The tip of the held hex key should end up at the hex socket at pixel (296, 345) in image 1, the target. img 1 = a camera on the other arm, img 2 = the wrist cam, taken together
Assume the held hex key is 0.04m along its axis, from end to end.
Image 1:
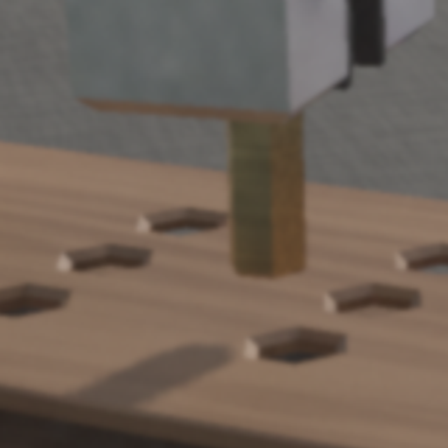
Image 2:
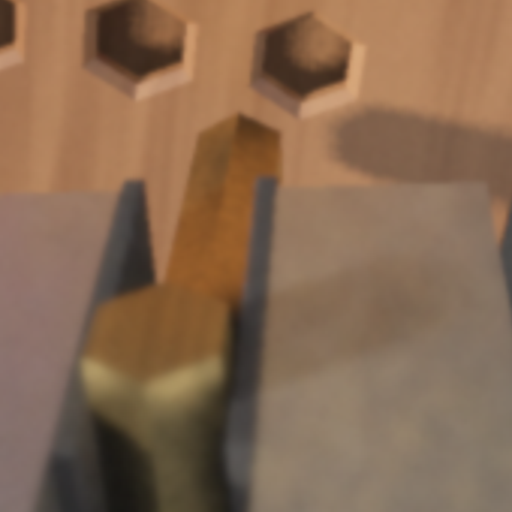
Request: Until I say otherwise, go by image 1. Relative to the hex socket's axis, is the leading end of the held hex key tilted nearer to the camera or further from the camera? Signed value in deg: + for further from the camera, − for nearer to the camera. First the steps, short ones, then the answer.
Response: Leading end at [268, 269]
10 mm back along its center line: [265, 162]
If it were straight, that would be at [263, 162]
The difference has a component of 0.5 px further from the camera
At about 3.08 px/mm, that's 0.5 / 3.08 = 0.2 mm
Its back end leans asin(0.2 / 10) = 1° that way, so its leading end points nearer to the camera
Final answer: -1
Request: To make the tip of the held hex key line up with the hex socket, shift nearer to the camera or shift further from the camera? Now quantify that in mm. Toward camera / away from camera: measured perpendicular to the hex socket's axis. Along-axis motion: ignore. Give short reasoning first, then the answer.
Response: Image 1: leading end at [268, 269], hex socket at [296, 345]
Image 2: leading end at [241, 149], hex socket at [306, 66]
Let g be the gap along the axis, d the offset away from image 1's camera, and s the offset to the right in image 1
s ≈ -2.2 mm
In image 1 it looks 6.9 mm out along the axis: 0.94 g + 0.34 d = 6.9
In image 2 it looks -4.8 mm across the axis (right is positive): -0.89 d - 0.47 s = -4.8
Solving: g = 5.0 mm, d = 6.6 mm
Final answer: 6.6 mm nearer
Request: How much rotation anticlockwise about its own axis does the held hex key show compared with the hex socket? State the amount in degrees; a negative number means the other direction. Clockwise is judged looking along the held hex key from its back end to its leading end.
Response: 9
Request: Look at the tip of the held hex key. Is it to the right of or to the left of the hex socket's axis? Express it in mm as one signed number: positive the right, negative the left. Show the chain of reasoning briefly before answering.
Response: Leading end at [268, 269], hex socket at [296, 345]
Gap along the axis ≈ 5.0 mm
Pushed straight in, it lands at [270, 321]
Its miss has a component of 24.7 px to the left
Scale that way ≈ 11.23 px/mm
Offset = 24.7 / 11.23 = 2.2 mm
Final answer: -2.2
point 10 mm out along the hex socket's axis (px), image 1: [291, 237]
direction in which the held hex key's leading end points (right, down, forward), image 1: [0.00, 0.96, 0.27]
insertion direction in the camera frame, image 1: [0.02, 0.96, 0.28]
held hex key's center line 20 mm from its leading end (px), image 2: [213, 316]
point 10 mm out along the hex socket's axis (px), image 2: [303, 132]
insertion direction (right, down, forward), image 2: [-0.02, -0.46, 0.89]
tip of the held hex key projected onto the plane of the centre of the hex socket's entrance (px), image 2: [246, 116]
